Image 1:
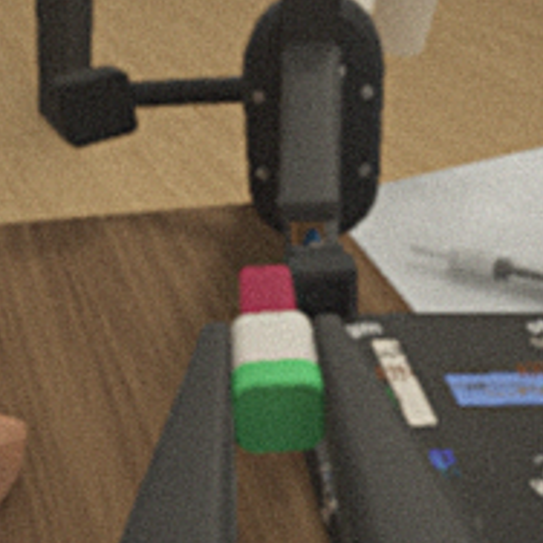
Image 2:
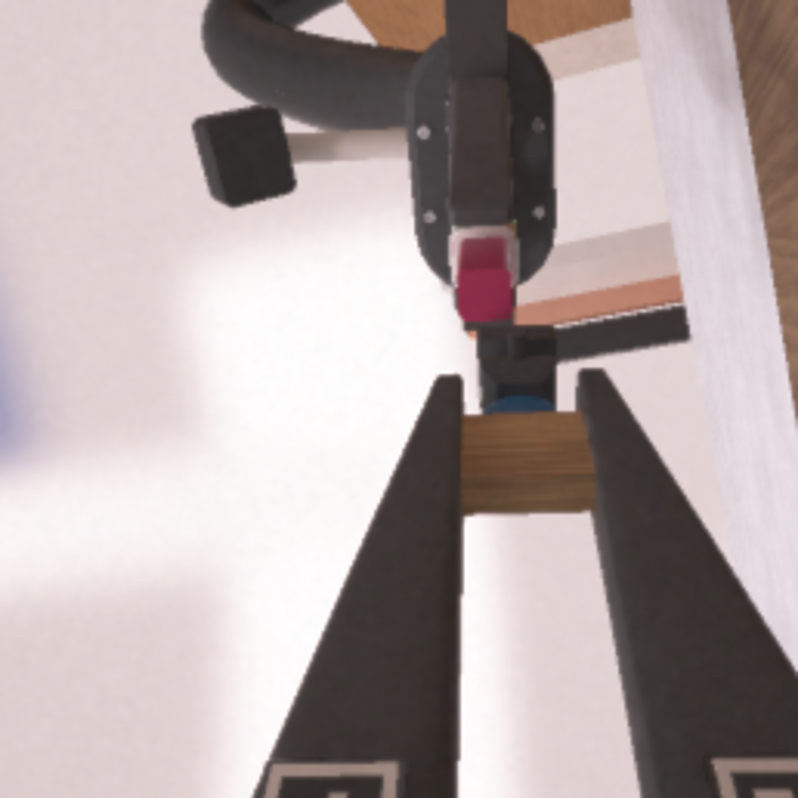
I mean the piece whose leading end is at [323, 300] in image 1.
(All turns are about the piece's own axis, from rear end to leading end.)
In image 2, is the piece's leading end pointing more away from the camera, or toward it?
away
